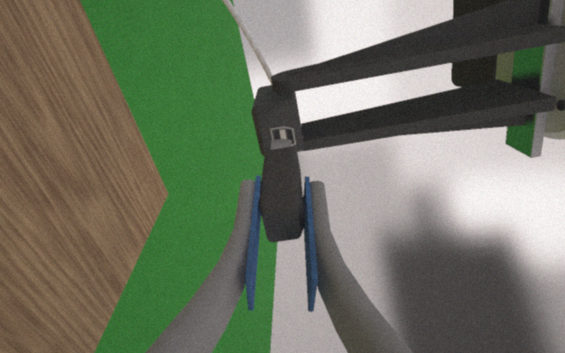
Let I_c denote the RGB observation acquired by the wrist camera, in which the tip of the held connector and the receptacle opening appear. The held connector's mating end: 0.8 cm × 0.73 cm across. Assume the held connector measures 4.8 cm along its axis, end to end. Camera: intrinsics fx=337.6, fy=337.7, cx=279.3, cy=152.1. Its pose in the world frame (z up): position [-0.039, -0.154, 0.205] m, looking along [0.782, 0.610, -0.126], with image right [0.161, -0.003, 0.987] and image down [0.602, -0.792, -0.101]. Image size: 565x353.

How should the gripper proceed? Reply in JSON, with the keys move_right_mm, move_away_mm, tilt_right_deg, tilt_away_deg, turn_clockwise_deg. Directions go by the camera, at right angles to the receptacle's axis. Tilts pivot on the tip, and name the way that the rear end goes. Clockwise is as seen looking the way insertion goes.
{"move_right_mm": 0.3, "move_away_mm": -0.2, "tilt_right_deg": 0, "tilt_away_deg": 0, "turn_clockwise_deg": 0}

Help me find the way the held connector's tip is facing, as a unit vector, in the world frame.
[0.46, 0.88, -0.06]

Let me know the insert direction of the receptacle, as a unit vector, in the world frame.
[0.46, 0.88, -0.06]

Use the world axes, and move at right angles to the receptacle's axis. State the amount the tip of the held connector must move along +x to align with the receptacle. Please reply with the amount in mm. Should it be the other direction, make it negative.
-0.1
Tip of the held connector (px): (282, 148)
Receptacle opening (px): (283, 138)
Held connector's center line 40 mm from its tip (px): (282, 208)
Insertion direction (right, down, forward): [0.01, -0.42, 0.91]
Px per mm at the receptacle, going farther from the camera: 2.3
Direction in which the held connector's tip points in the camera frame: [0.01, -0.42, 0.91]
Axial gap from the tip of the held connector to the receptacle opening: 9.7 mm
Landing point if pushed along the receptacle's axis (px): (282, 138)
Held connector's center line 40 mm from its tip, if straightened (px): (282, 208)
